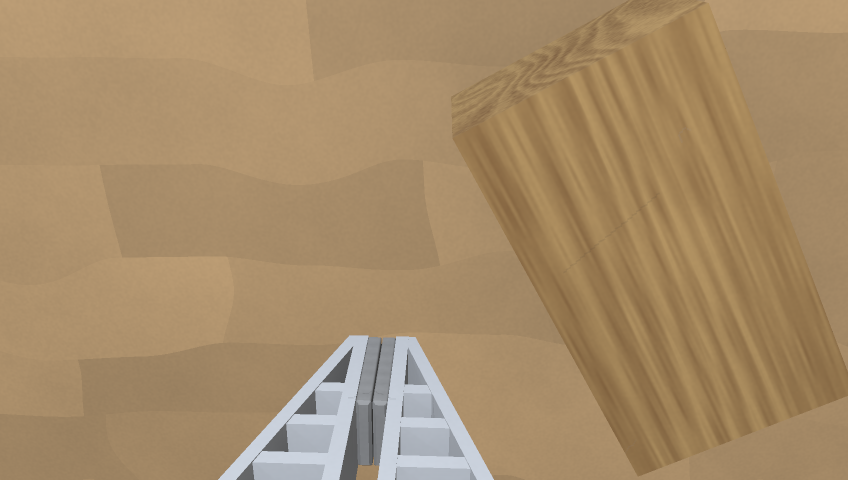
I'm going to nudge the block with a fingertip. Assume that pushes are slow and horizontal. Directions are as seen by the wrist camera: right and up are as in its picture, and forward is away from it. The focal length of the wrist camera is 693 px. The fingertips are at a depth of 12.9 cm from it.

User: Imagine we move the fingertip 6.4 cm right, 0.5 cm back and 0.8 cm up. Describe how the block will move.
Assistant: It slides, and turns counterclockwise by about 45° (seen from above).

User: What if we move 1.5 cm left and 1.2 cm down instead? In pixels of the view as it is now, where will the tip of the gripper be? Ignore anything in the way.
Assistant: [303, 432]

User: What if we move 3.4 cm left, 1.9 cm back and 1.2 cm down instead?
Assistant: [158, 465]

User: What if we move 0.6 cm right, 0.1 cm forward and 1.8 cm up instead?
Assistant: [416, 268]

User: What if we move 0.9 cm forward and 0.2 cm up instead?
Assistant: [385, 348]
